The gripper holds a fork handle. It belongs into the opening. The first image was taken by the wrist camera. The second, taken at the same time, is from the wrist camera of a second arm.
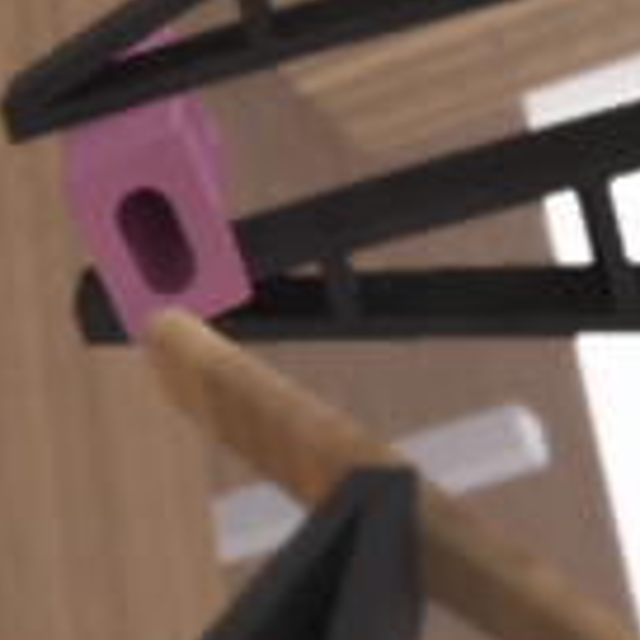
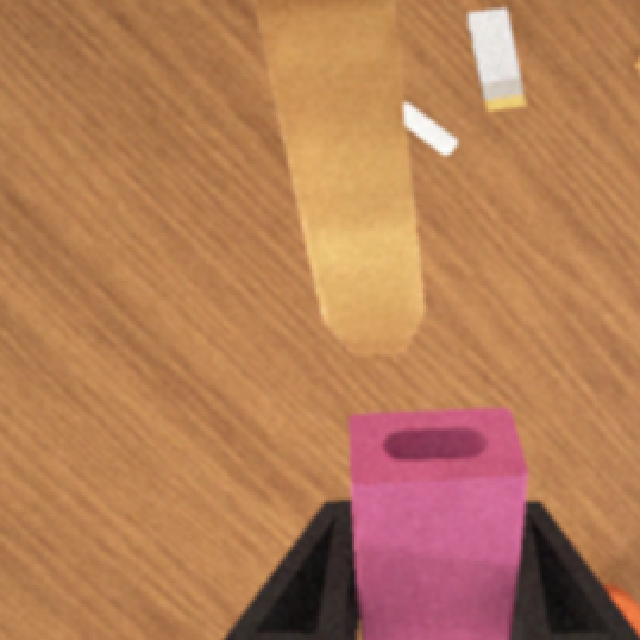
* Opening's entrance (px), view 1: (156, 242)
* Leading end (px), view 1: (157, 344)
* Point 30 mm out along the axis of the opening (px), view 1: (184, 385)
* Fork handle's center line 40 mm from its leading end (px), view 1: (440, 547)
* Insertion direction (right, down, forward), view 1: [-0.32, -0.40, 0.86]
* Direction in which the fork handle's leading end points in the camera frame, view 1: [-0.62, -0.32, 0.72]
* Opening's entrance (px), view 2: (435, 443)
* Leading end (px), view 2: (378, 345)
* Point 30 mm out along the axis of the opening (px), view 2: (439, 102)
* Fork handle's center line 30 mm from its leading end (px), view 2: (328, 26)
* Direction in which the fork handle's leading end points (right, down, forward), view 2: [0.06, 0.57, 0.82]
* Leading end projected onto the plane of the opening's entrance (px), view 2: (381, 429)
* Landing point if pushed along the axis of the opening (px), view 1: (150, 306)

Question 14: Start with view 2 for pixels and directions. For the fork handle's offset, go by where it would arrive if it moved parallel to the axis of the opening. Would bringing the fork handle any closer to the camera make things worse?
No

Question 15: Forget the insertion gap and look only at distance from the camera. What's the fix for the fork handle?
Move it toward the camera.

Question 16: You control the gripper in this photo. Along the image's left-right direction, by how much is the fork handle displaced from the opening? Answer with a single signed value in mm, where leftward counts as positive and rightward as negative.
+4.7 mm

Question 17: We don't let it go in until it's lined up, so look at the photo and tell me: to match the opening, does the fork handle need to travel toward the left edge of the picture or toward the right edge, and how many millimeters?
Toward the right edge, 4.7 mm

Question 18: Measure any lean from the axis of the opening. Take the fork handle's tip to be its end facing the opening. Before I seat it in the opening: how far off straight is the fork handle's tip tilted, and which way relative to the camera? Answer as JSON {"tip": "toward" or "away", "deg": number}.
{"tip": "away", "deg": 19.0}

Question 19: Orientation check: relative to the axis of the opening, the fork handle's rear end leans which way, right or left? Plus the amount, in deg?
Left, 4.5 degrees

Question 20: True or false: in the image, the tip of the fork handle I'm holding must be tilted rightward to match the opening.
False

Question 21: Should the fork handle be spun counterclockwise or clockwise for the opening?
Counterclockwise

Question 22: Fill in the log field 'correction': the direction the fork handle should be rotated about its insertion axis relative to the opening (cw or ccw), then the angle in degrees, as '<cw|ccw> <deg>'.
ccw 6.7

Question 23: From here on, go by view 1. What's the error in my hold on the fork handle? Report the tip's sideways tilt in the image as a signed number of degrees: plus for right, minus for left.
-19.5°

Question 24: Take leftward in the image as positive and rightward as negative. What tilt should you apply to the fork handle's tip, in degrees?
-19.5°
